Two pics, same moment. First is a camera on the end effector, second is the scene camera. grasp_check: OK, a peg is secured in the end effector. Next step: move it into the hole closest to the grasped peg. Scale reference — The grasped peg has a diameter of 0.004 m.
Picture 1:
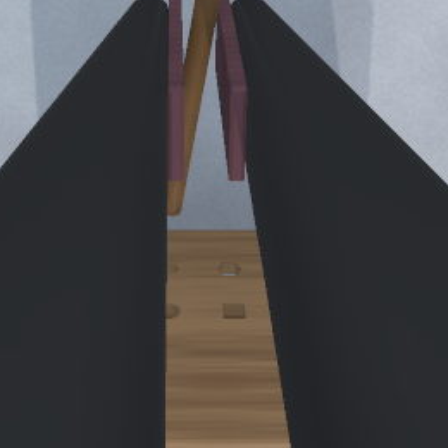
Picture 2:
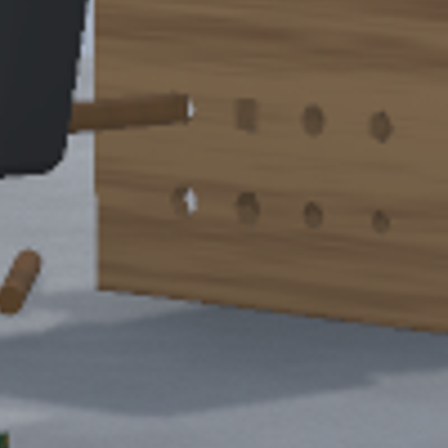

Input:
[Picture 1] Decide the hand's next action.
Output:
Swing the peg's back end 9° to the left, pivoting on its tip. Shift the peg 3 mm further from the camera. Then guide it straight in.
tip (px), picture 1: (169, 209)
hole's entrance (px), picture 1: (169, 310)
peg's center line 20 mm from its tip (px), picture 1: (188, 108)
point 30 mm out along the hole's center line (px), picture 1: (168, 173)
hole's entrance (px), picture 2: (313, 120)
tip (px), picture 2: (176, 108)
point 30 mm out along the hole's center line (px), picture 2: (149, 137)
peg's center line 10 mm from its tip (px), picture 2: (112, 114)
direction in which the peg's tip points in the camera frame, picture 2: [0.82, -0.14, 0.56]
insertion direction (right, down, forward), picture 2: [0.72, -0.15, 0.68]
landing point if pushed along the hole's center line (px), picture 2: (311, 95)
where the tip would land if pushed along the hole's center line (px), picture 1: (170, 323)
